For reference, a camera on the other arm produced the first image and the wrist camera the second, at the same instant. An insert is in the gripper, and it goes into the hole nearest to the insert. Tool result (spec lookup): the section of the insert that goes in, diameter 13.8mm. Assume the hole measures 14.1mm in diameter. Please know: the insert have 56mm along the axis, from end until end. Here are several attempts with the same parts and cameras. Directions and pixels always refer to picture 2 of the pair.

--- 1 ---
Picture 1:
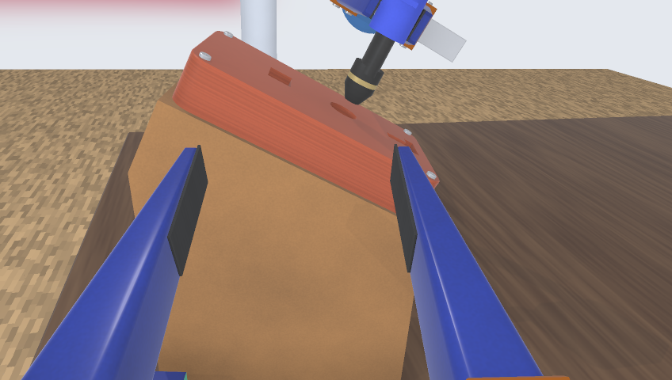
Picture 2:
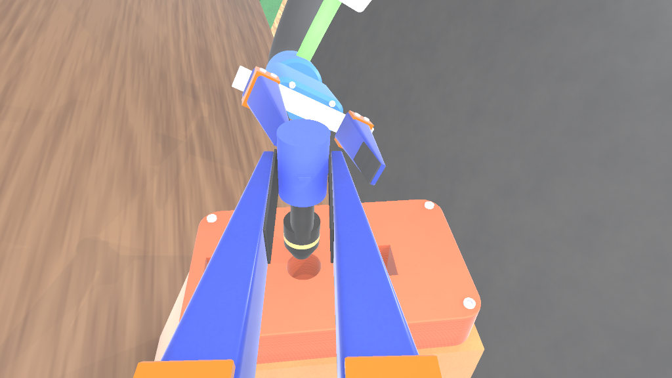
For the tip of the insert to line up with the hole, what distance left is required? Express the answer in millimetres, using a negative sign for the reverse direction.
-0.7
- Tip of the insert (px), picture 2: [301, 252]

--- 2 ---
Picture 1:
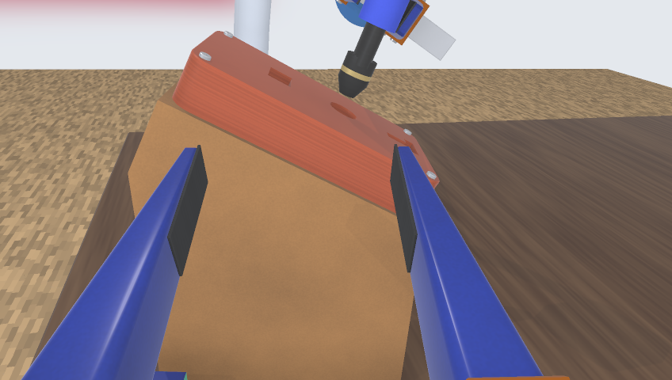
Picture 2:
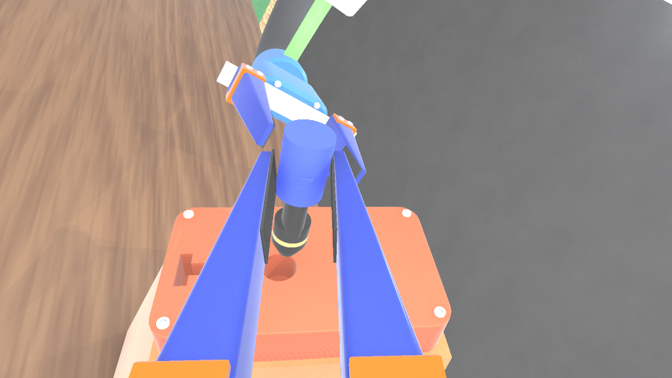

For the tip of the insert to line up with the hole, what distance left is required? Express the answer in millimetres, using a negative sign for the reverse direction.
2.9
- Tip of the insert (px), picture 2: [286, 249]
